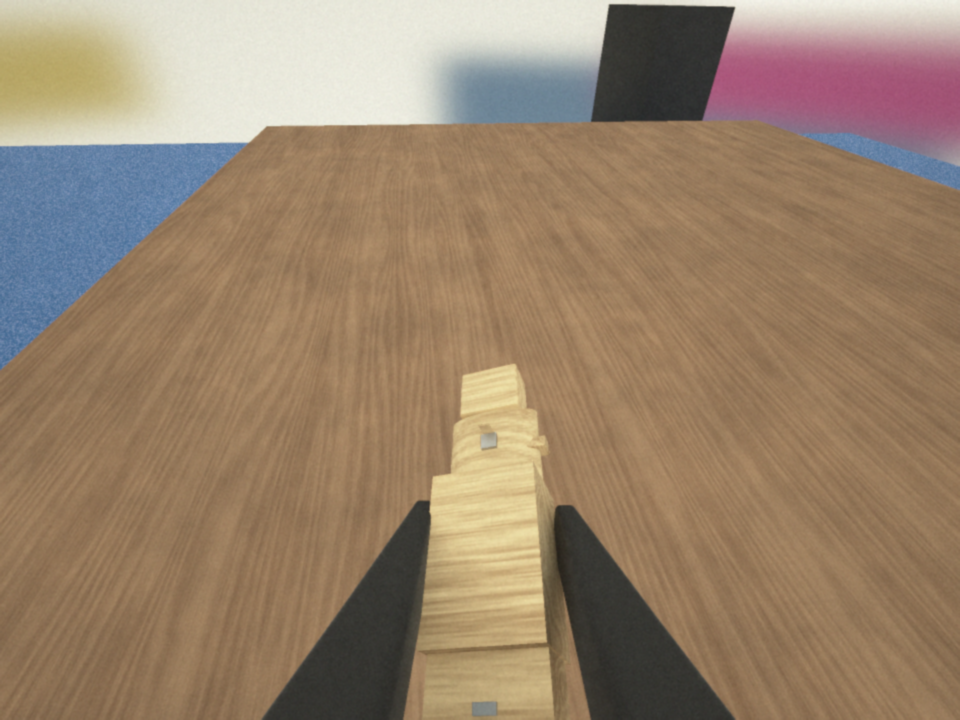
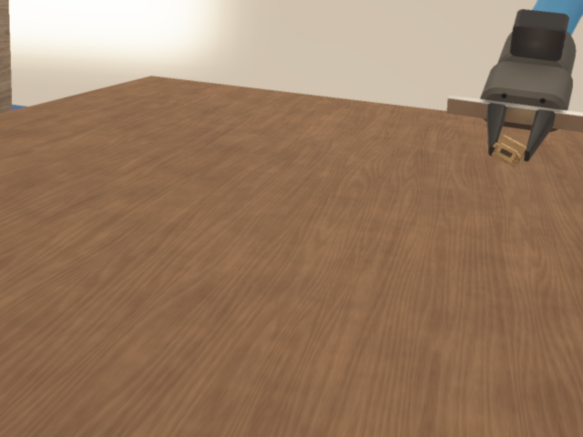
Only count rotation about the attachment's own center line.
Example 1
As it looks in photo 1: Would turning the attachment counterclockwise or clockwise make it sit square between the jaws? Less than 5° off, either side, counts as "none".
clockwise
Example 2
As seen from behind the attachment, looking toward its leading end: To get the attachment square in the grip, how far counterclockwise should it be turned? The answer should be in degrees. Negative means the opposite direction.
-20
